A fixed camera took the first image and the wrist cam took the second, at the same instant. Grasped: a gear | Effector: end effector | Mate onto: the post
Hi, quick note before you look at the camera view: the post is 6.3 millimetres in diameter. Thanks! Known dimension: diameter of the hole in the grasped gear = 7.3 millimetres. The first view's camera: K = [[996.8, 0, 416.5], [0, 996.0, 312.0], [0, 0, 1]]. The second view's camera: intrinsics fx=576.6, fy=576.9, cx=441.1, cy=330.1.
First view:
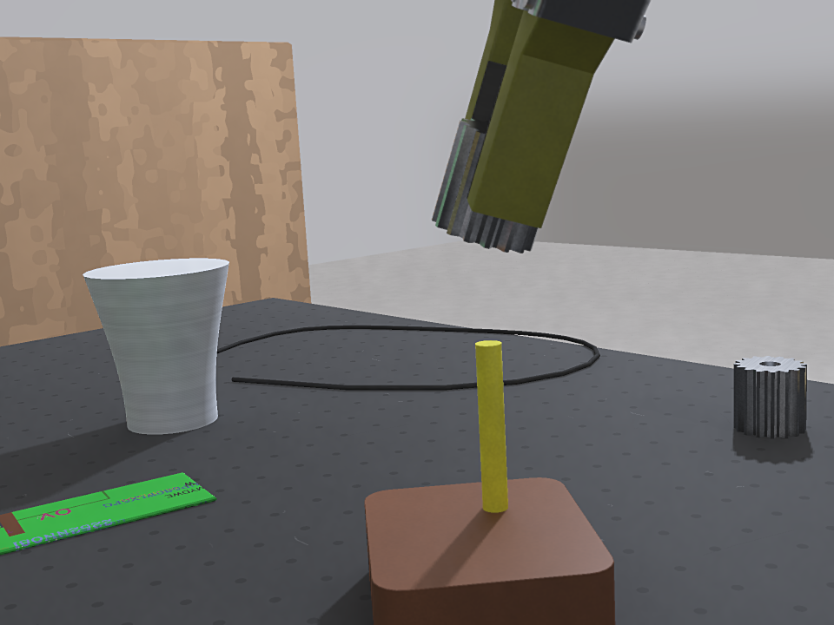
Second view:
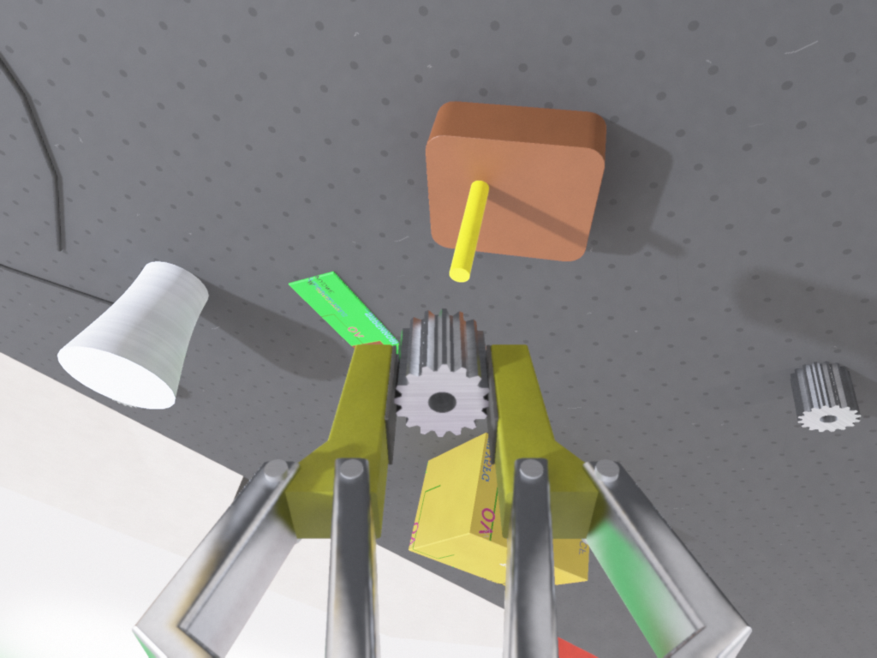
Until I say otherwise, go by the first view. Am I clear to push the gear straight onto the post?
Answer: Not yet. Tilt the gear's back end 19° left and 9° farther from the camera, pivoting on its leading end. Then guide it straight on.
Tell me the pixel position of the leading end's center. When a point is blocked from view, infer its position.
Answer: (482, 233)
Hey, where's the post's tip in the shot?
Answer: (488, 343)
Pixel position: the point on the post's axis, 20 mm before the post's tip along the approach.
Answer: (484, 260)
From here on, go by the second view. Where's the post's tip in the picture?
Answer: (459, 275)
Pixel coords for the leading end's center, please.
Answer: (442, 344)
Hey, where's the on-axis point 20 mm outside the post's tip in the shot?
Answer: (447, 325)
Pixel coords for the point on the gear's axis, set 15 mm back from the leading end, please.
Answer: (442, 379)
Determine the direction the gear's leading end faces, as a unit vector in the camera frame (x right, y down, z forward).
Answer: [0.00, -0.59, 0.81]
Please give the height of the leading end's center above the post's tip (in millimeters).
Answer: 27
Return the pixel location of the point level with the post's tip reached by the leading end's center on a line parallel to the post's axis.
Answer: (458, 275)
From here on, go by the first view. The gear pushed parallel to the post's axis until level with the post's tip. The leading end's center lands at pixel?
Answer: (487, 343)
